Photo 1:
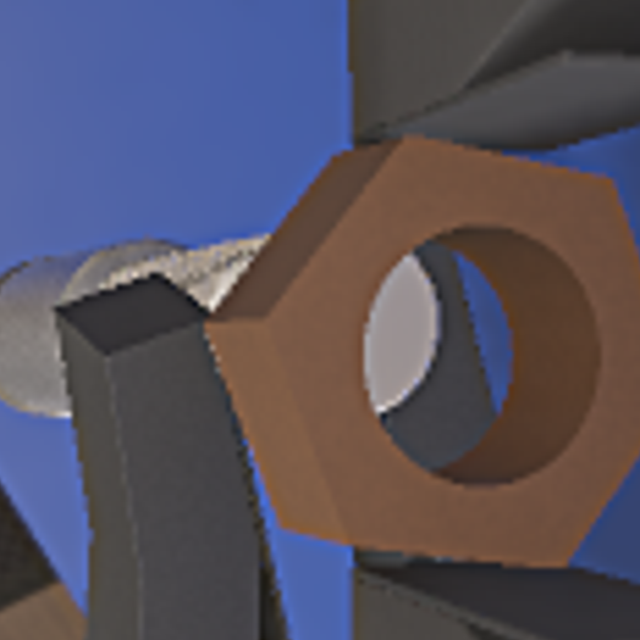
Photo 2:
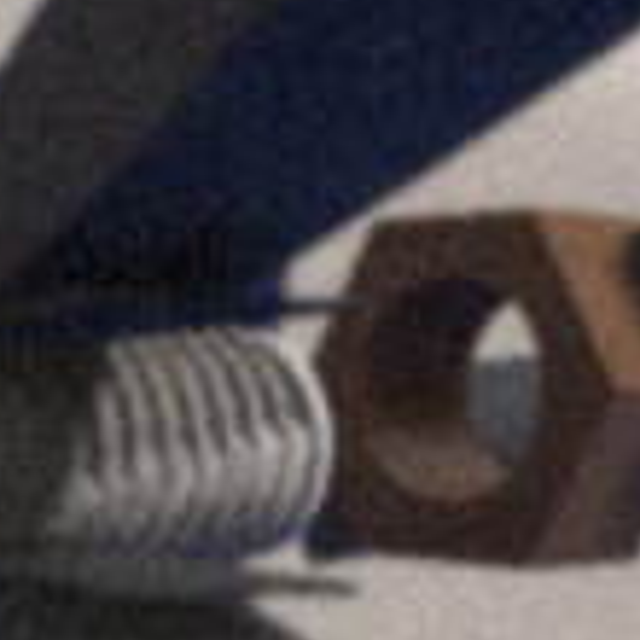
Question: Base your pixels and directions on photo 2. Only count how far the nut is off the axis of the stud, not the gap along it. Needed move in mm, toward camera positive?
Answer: -1.5 mm
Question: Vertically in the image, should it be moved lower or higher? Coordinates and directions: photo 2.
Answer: Lower
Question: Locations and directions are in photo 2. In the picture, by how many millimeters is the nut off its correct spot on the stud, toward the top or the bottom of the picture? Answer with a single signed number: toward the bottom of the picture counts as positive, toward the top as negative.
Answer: -4.0 mm
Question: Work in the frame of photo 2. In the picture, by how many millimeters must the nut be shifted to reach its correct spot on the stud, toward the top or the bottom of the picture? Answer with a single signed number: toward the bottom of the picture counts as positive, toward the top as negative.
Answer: +4.0 mm
